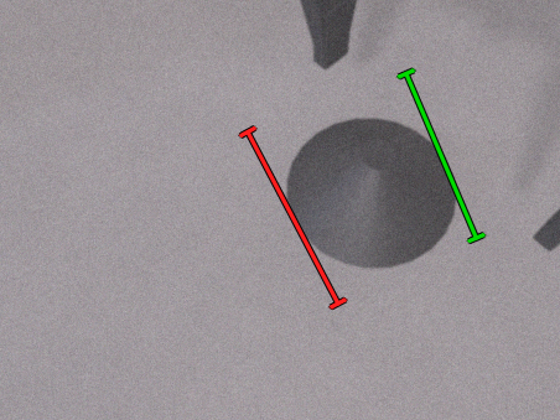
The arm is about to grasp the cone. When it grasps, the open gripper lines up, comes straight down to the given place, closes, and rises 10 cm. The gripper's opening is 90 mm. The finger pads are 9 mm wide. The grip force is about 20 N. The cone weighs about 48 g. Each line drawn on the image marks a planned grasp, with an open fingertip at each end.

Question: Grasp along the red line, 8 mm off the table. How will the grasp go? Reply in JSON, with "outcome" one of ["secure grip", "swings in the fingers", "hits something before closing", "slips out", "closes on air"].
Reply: {"outcome": "closes on air"}
